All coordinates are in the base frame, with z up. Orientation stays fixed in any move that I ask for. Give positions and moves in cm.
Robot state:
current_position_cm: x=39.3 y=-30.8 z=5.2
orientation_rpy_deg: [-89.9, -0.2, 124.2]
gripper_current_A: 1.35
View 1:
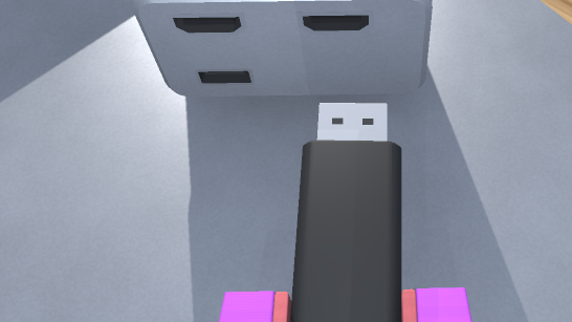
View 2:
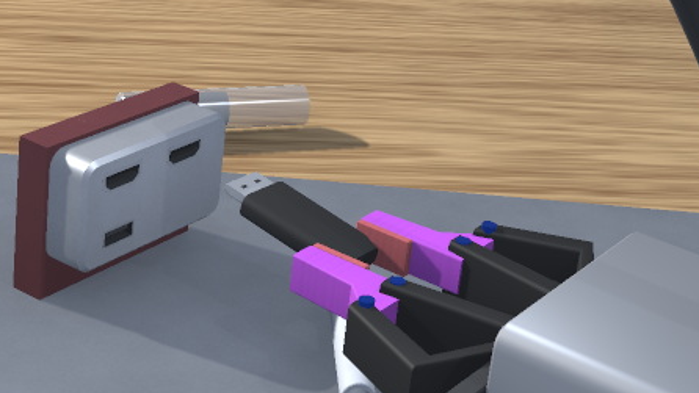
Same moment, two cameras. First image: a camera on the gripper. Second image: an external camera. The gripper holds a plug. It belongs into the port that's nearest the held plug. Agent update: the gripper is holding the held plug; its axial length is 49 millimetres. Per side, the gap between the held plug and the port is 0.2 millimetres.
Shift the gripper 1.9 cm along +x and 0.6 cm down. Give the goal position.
x=41.2 y=-30.8 z=4.6
